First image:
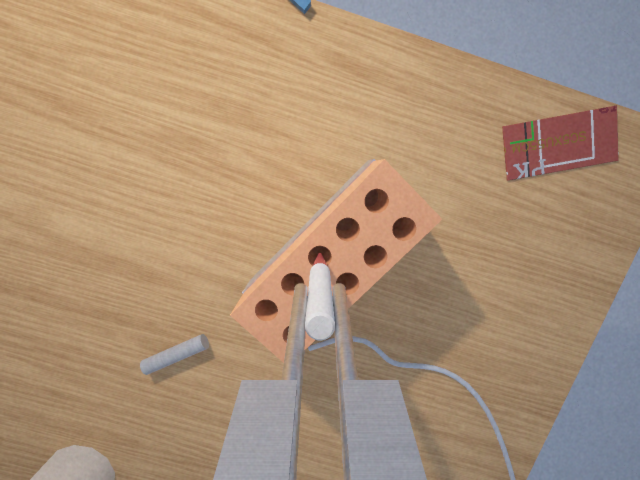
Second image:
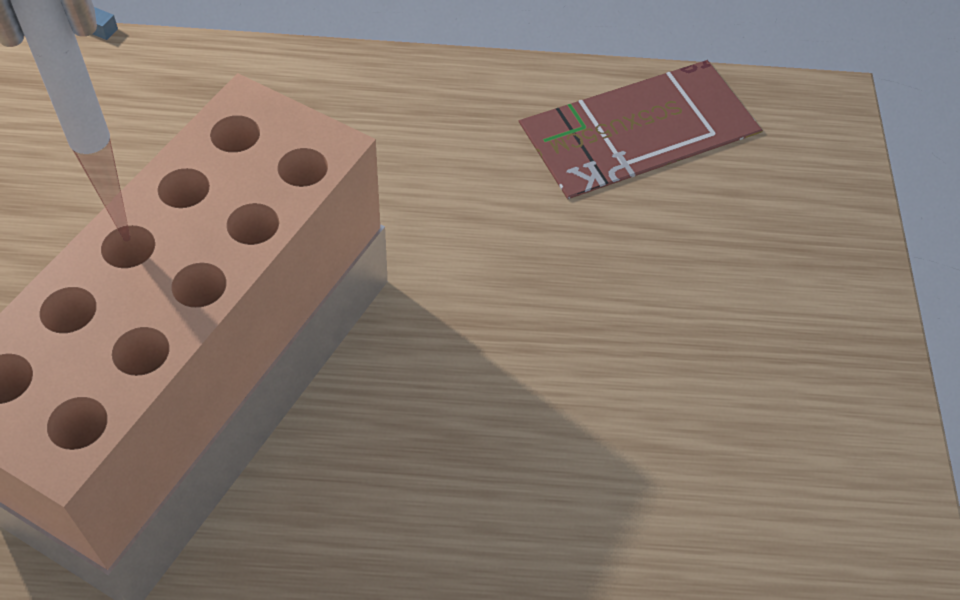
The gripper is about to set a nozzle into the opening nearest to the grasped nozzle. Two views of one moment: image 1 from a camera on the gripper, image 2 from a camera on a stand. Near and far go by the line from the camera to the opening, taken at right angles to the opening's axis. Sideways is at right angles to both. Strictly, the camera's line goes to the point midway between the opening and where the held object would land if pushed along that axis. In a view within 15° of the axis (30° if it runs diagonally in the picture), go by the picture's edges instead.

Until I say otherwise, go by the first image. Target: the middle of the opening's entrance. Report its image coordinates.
(319, 257)
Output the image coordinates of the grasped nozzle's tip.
(319, 254)
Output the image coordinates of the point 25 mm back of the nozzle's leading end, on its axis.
(319, 263)
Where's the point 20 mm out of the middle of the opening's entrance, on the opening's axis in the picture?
(319, 264)
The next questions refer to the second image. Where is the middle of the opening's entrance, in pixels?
(128, 246)
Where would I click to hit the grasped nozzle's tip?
(127, 238)
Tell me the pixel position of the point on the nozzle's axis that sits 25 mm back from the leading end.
(108, 188)
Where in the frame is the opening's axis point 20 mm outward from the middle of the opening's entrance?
(113, 207)
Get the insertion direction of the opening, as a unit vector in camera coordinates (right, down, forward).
[-0.04, 0.55, 0.84]
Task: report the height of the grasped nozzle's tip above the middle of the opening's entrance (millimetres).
1.0 mm
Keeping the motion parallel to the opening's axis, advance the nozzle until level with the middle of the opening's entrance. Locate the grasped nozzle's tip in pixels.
(127, 240)
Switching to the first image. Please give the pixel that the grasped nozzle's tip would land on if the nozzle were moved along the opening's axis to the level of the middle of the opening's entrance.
(319, 254)
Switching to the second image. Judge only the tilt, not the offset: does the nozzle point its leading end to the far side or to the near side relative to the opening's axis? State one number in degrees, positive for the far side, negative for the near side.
0
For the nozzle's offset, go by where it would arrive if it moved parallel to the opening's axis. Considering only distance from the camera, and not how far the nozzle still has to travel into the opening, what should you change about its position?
Move it closer to the camera
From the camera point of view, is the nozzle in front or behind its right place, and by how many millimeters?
Behind, 2.3 mm
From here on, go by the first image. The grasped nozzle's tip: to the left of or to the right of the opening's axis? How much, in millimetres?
Right, 0.1 mm
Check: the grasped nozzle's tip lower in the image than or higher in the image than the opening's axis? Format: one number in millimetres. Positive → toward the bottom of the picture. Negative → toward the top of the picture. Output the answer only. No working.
-2.4
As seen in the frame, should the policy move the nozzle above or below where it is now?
Below
